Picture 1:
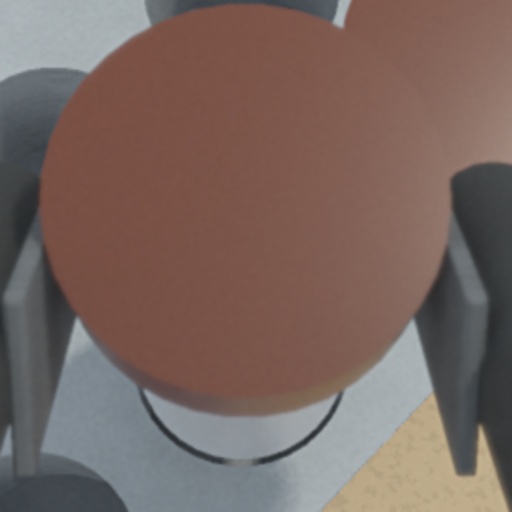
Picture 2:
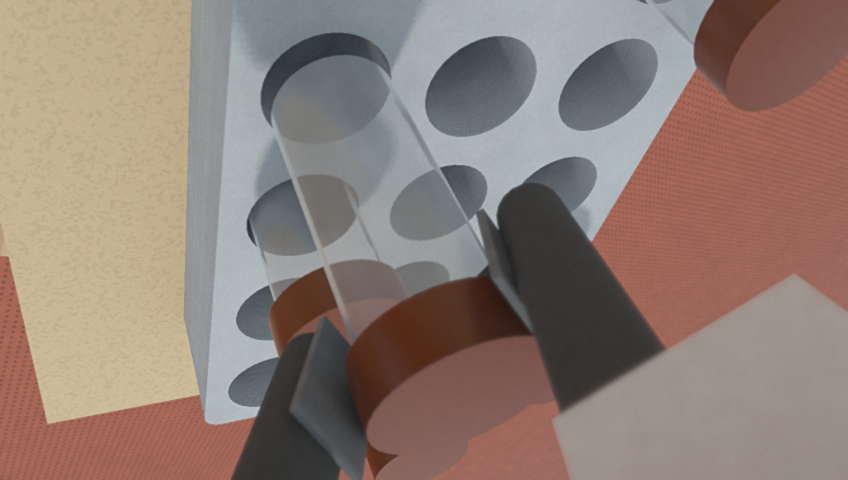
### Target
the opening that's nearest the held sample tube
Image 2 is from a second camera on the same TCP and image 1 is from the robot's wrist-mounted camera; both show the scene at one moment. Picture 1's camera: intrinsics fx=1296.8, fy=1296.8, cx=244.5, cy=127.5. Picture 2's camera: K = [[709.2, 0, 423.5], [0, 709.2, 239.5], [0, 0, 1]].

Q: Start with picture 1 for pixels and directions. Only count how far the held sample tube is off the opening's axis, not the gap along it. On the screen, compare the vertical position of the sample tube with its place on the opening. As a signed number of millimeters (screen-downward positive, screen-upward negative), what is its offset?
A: +1.1 mm
